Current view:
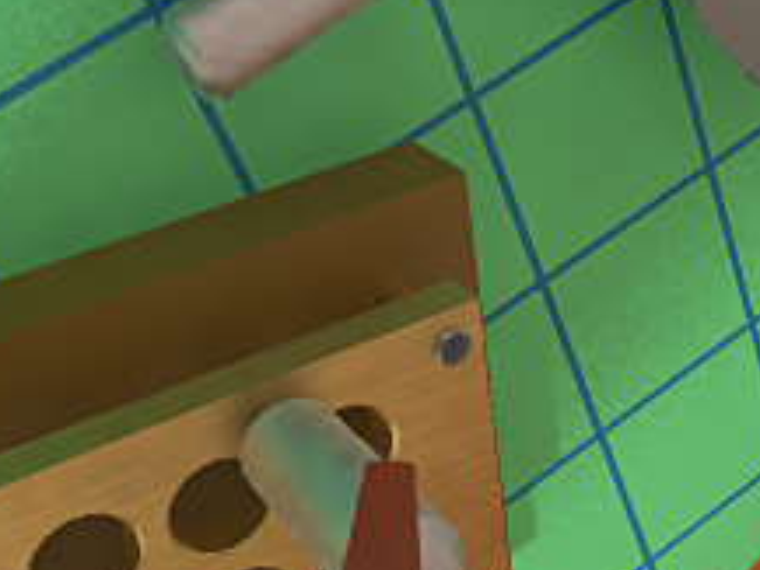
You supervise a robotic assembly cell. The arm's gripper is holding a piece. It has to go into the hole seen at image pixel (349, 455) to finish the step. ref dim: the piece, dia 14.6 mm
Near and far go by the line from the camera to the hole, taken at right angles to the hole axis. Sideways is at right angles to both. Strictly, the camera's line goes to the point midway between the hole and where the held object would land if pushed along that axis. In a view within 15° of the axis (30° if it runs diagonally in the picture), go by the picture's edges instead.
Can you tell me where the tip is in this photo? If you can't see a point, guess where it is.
(285, 441)
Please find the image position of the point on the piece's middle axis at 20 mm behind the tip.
(348, 509)
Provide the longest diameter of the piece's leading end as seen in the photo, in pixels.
78 px
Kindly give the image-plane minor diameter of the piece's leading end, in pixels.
64 px
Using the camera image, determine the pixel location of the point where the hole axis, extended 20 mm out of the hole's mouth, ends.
(417, 526)
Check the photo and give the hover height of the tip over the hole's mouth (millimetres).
1.7 mm
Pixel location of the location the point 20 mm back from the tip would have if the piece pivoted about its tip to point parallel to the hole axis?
(352, 515)
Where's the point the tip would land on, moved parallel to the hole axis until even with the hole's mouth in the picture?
(280, 435)
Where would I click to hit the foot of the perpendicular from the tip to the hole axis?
(354, 461)
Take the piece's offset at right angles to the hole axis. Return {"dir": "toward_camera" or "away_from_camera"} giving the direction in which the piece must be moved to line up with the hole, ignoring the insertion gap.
{"dir": "away_from_camera"}
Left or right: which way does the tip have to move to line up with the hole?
right
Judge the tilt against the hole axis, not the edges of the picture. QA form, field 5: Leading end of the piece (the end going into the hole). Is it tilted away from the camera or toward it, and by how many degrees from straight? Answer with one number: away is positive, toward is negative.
3°
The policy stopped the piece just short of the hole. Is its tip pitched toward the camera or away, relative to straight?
Its tip is pitched away from the camera.
